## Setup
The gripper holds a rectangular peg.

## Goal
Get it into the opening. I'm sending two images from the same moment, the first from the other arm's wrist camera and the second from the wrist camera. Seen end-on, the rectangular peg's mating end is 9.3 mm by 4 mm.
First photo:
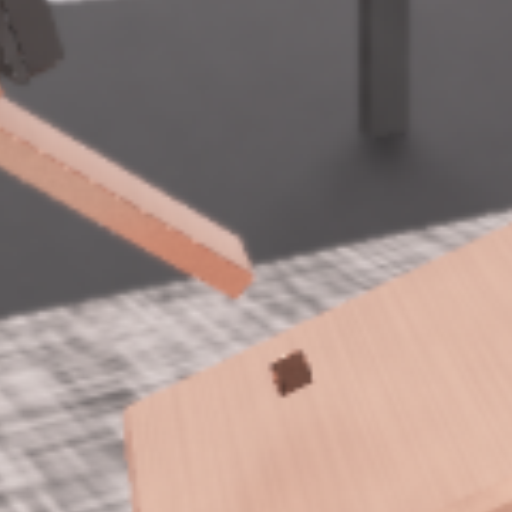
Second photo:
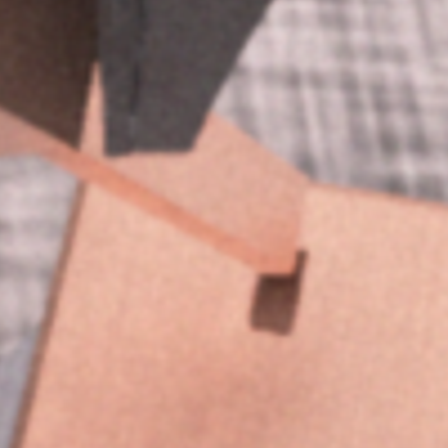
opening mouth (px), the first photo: x=290, y=372
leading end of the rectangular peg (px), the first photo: x=239, y=270
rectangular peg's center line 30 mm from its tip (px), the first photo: x=28, y=147
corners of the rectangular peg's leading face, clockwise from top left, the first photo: x=240, y=243, x=255, y=278, x=239, y=297, x=224, y=262
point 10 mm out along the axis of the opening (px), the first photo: x=256, y=306
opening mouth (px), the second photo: x=277, y=287
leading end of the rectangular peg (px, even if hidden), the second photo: x=284, y=225
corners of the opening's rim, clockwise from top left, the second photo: x=264, y=240, x=307, y=248, x=291, y=336, x=247, y=328
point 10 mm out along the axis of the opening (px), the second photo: x=280, y=248
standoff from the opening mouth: 15.1 mm
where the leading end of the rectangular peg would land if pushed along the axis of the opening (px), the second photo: x=279, y=287
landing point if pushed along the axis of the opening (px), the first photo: x=292, y=371
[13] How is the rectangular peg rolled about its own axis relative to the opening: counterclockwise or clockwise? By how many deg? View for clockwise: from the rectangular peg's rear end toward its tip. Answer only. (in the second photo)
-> clockwise, 1 degree
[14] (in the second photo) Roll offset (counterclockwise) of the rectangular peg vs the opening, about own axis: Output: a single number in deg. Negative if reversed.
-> -1
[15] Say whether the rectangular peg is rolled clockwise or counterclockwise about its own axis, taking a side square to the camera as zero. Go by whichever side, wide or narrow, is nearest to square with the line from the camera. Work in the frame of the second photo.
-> counterclockwise
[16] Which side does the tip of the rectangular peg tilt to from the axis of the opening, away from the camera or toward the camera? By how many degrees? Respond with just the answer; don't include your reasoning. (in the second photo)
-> away, 8 degrees
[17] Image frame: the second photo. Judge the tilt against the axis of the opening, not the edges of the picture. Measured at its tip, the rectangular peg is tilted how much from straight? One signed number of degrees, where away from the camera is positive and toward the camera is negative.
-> +8°
